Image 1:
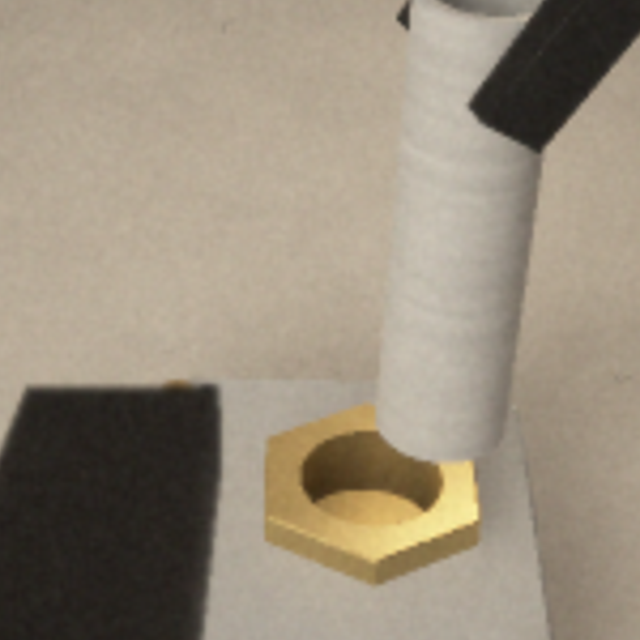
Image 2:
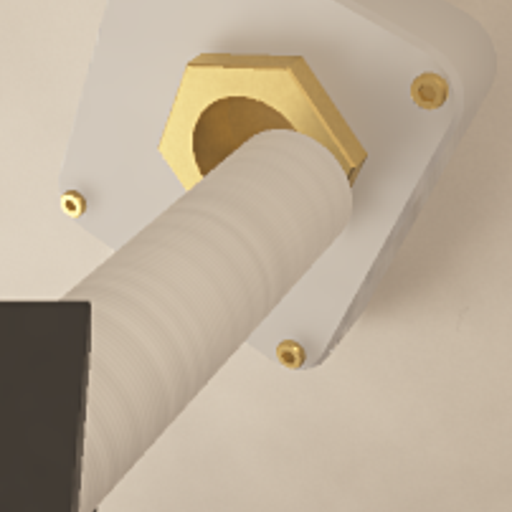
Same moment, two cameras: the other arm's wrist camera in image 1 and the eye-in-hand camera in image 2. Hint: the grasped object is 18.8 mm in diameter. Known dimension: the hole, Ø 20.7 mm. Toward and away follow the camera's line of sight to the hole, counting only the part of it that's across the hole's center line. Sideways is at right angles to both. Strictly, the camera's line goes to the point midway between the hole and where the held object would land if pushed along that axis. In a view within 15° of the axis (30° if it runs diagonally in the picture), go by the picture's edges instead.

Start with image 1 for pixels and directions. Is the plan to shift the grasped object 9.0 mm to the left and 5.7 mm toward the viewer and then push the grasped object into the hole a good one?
Yes. It's already straight, so go ahead.
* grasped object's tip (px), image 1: (440, 420)
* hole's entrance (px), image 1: (371, 477)
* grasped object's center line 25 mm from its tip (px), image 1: (456, 277)
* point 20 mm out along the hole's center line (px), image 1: (380, 367)
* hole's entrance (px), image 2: (249, 158)
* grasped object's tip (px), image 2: (291, 189)
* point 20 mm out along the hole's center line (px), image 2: (181, 216)
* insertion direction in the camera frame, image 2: [0.55, -0.41, 0.73]
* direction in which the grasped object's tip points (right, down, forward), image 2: [0.54, -0.40, 0.74]
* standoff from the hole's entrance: 7.0 mm
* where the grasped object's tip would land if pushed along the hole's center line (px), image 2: (312, 168)
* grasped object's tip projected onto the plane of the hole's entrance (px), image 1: (436, 457)
